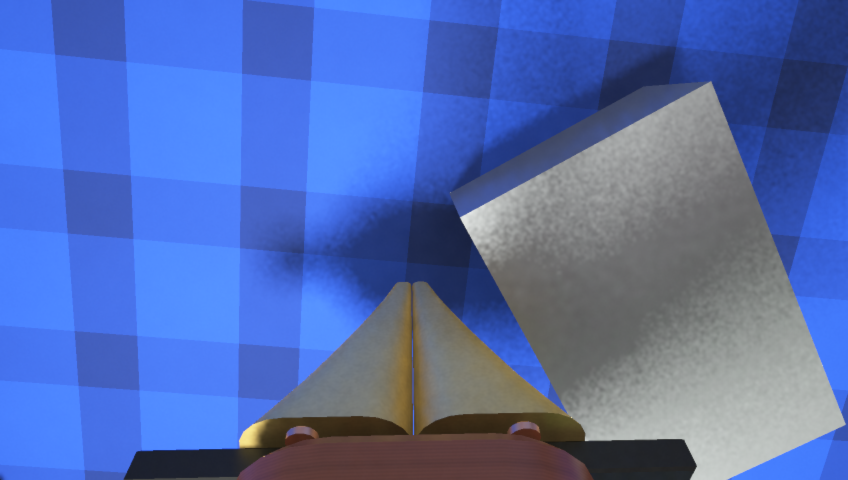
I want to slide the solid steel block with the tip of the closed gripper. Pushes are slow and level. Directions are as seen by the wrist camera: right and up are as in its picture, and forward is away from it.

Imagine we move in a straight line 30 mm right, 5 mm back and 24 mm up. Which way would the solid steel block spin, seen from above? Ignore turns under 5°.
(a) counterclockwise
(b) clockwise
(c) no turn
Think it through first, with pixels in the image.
The push goes from [411, 297] to [540, 197].
In the image, it goes mostly right.
The center of mass is at [636, 302].
The push's line passes above the center of mass.
Pushing right, above the center of mass, turns it clockwise.
Answer: b
